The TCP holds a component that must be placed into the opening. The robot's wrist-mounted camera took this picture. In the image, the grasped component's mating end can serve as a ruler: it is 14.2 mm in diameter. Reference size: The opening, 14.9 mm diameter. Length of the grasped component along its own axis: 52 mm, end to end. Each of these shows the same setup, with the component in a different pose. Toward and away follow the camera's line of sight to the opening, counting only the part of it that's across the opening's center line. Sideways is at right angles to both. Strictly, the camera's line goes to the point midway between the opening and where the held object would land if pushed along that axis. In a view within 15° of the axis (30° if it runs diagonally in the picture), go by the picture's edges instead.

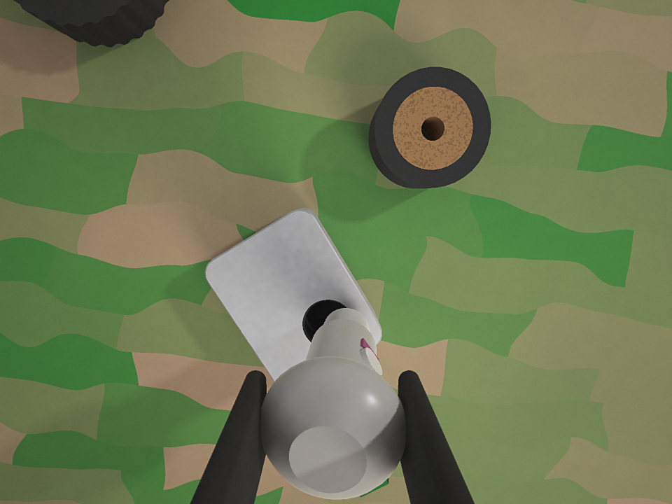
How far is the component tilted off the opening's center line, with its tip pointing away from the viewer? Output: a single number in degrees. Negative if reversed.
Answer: -4

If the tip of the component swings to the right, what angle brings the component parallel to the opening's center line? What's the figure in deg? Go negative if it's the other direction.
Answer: -7

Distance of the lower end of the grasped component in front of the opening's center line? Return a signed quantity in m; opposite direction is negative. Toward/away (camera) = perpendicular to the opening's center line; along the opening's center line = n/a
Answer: -0.0005

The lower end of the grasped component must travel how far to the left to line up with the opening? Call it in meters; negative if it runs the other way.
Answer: 0.0058
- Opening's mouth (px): (327, 324)
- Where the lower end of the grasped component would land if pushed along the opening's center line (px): (345, 324)
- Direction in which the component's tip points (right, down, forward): [0.10, -0.21, 0.97]

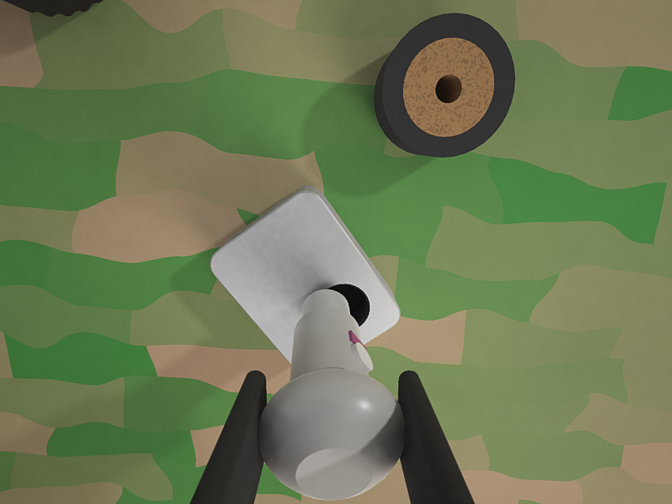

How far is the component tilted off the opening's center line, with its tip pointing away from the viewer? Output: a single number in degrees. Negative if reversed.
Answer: -7

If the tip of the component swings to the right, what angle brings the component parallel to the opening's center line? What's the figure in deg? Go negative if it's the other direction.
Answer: 1

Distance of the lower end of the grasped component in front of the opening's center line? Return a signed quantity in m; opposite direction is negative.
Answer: 0.0008

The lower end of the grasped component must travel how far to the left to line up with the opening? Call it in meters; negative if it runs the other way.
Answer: -0.0055
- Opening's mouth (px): (343, 308)
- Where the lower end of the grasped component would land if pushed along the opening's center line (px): (325, 307)
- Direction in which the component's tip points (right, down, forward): [-0.05, -0.39, 0.92]

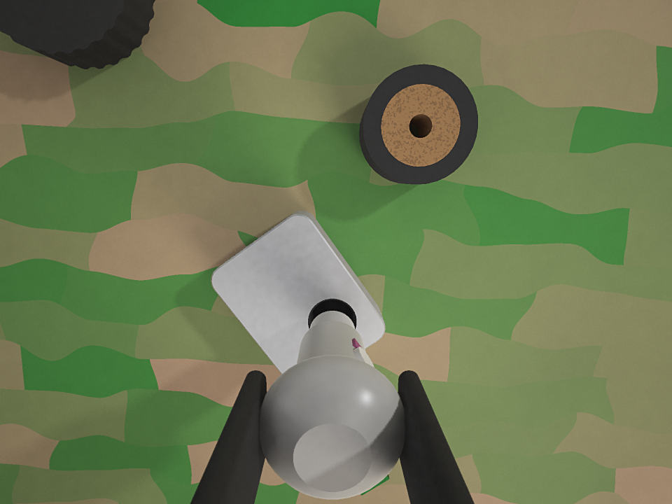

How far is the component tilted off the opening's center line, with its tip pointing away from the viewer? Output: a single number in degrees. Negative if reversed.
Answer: 0

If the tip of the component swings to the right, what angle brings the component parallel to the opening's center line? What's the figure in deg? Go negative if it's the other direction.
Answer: 0

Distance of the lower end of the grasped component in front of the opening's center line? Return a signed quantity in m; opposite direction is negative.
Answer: 0.0000

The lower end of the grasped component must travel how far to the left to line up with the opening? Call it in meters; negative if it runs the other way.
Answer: 0.0000
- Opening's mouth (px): (332, 322)
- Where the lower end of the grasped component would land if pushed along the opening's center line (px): (332, 322)
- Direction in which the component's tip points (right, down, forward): [0.00, -0.18, 0.98]

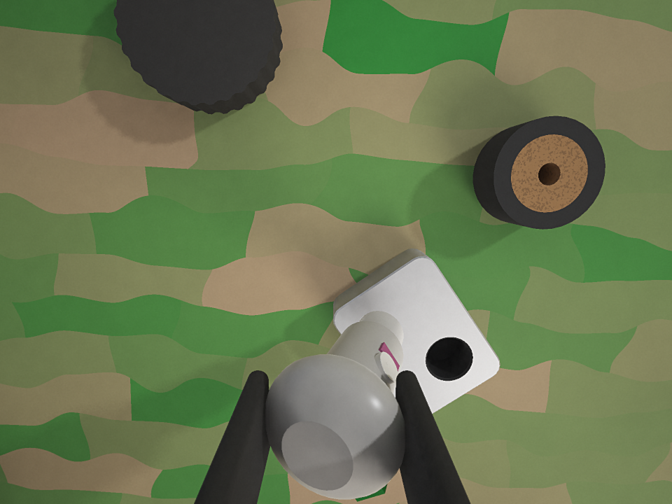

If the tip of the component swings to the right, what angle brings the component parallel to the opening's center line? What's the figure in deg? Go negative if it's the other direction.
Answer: -18

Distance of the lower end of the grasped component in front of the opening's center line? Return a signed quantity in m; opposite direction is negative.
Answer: 0.0245

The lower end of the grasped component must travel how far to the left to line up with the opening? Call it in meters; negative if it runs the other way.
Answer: -0.0156
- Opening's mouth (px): (449, 359)
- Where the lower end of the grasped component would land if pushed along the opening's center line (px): (376, 318)
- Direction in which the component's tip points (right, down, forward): [0.34, -0.19, 0.92]

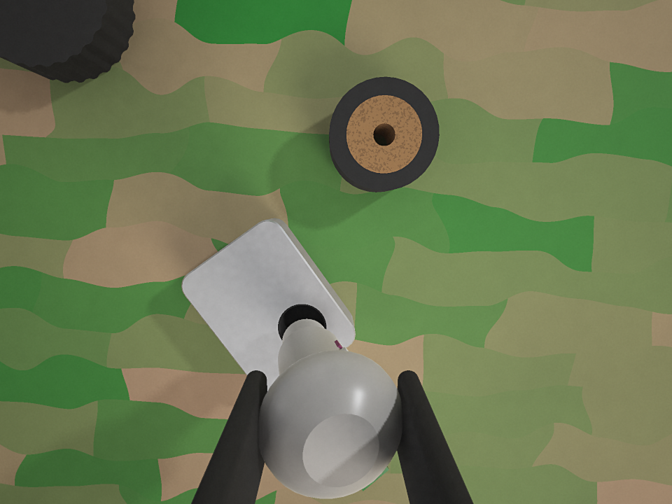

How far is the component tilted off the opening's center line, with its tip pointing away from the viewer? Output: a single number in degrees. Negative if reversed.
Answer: 3

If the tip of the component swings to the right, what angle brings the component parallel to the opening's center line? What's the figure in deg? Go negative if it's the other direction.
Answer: 11

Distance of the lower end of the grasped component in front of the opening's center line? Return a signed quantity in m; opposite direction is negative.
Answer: -0.0008

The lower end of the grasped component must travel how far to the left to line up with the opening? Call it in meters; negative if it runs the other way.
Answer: 0.0017
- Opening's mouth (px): (302, 327)
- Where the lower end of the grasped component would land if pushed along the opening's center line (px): (306, 331)
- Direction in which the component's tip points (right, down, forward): [-0.20, -0.11, 0.97]

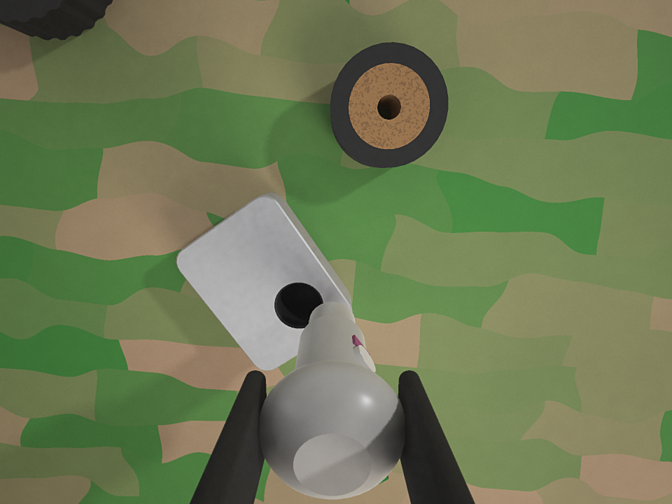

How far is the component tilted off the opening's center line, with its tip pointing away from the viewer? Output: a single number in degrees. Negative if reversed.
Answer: -3

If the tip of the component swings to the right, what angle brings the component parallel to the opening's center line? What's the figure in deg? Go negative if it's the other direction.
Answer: 0

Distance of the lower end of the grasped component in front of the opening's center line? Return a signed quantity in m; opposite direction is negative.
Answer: -0.0007

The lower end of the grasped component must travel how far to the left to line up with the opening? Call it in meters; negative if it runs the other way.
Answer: 0.0111
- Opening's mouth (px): (298, 305)
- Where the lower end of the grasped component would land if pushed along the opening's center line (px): (332, 311)
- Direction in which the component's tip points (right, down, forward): [0.00, -0.27, 0.96]
